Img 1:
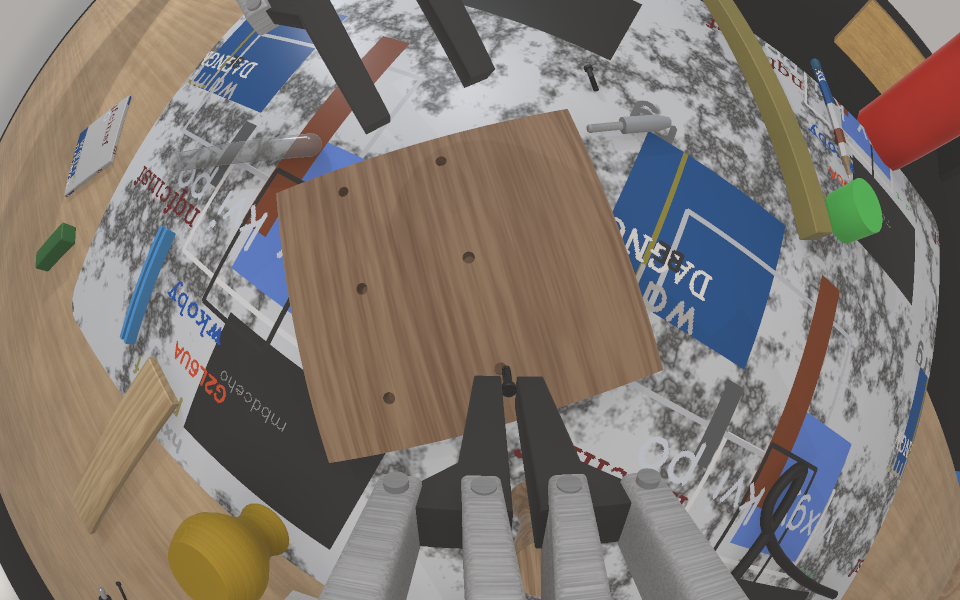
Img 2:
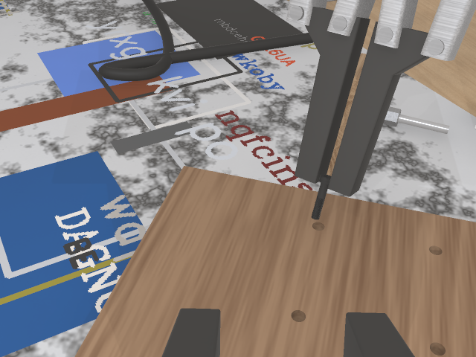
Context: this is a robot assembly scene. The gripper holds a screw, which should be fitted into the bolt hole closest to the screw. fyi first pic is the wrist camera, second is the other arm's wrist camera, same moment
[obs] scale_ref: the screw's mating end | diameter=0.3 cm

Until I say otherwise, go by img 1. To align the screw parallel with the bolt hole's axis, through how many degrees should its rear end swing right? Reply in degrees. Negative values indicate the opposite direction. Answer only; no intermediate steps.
-1
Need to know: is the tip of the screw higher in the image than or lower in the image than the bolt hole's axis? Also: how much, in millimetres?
0.0 mm
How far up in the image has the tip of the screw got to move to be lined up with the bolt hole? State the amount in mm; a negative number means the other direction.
0.0
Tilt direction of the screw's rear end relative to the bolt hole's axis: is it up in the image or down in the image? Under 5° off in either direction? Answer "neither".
Down
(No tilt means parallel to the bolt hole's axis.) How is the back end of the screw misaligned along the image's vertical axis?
Tilted down
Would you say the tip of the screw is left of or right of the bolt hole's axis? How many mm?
1.7 mm right
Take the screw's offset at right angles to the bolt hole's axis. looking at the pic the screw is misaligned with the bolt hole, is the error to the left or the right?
to the right
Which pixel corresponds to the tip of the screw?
(506,369)
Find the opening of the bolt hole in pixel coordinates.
(500,368)
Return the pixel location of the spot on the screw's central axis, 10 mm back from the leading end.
(507,382)
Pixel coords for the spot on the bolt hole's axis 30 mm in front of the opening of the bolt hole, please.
(504,374)
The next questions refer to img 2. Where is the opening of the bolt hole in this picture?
(318,226)
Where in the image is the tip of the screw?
(315,218)
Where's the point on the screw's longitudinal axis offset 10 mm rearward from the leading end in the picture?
(322,192)
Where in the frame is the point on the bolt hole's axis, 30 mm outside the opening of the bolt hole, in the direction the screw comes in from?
(330,158)
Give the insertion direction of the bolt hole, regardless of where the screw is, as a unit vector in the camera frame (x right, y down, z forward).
[-0.03, 0.78, 0.63]
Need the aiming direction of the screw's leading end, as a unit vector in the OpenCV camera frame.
[-0.21, 0.92, 0.34]
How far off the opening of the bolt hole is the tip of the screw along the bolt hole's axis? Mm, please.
3.1 mm
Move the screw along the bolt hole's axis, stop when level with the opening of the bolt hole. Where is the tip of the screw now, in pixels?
(314,224)
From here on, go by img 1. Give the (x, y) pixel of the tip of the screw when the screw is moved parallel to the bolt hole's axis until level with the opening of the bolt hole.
(505,368)
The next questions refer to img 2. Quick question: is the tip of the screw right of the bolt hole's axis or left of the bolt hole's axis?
Left
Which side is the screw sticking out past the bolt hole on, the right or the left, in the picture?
left
